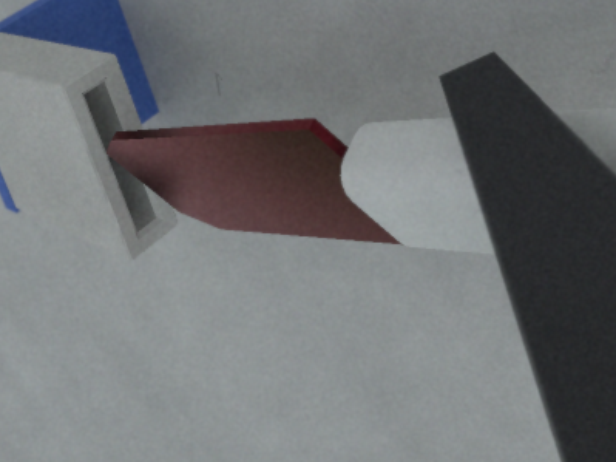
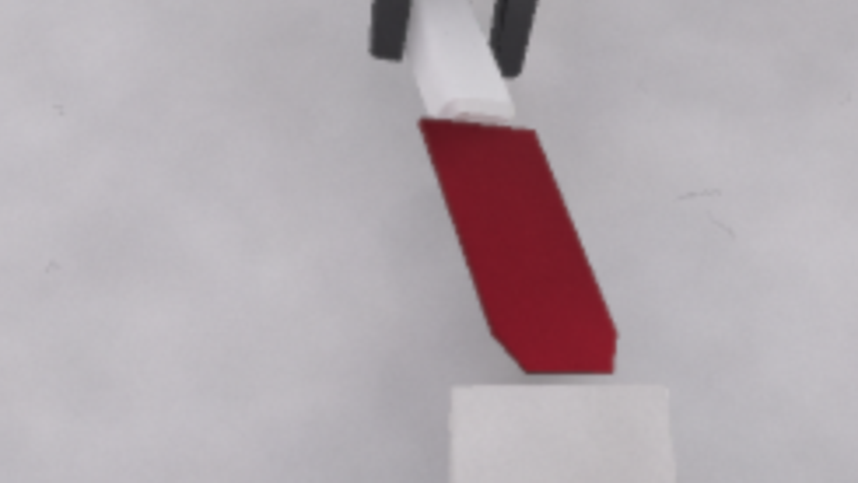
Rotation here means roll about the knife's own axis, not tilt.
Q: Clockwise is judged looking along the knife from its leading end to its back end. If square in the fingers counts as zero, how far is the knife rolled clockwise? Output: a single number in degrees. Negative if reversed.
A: 10
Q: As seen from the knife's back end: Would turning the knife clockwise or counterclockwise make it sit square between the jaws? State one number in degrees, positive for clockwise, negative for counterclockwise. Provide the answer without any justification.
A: 10
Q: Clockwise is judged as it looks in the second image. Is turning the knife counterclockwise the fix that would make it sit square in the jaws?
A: yes
